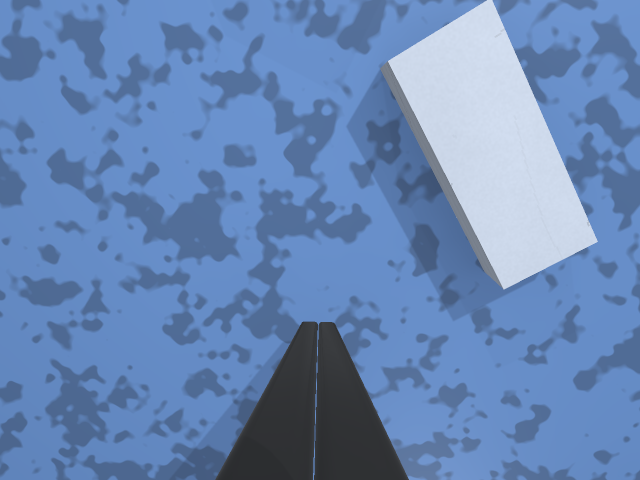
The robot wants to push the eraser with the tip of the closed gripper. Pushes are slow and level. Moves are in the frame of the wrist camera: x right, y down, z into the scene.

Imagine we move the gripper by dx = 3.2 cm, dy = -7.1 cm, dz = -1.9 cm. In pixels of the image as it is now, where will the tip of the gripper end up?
[466, 23]

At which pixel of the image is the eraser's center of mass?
[487, 154]

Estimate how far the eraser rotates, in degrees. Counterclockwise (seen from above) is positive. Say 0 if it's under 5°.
-32

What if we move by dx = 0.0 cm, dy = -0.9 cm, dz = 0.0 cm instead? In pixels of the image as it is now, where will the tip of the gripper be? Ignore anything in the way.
[317, 300]

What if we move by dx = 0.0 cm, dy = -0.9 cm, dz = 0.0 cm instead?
[317, 299]
